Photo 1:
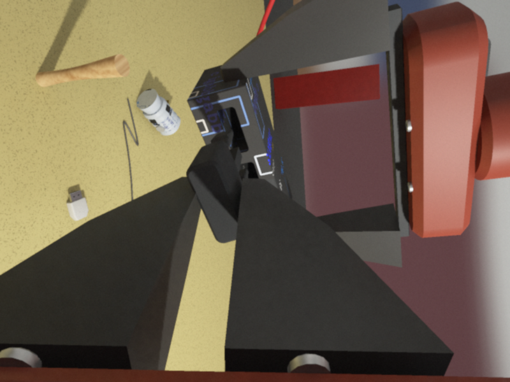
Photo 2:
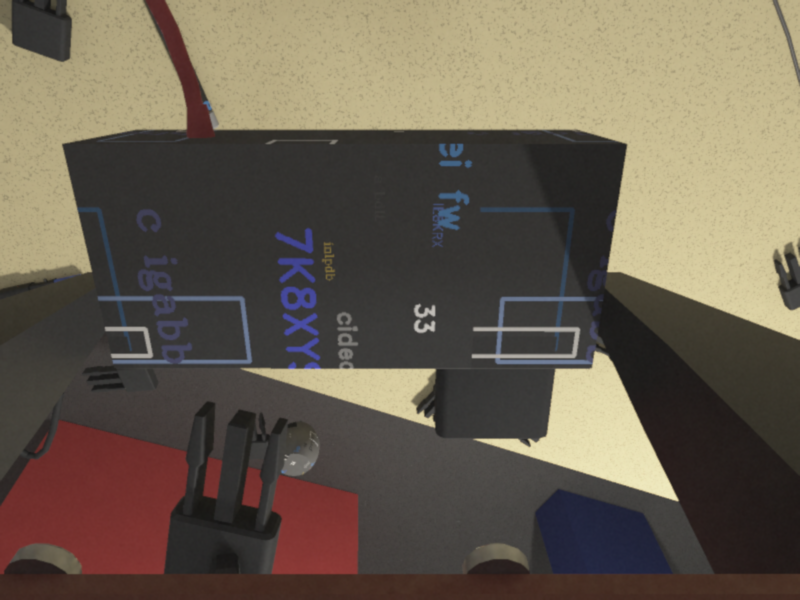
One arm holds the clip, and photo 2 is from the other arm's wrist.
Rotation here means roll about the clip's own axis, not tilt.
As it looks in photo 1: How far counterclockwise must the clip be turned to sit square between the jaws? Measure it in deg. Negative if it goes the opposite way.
-21.1
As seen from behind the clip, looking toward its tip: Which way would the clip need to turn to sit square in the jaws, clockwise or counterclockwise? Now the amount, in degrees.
21.1° clockwise
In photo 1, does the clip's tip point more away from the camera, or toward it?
away
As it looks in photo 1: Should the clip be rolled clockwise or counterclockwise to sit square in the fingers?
clockwise
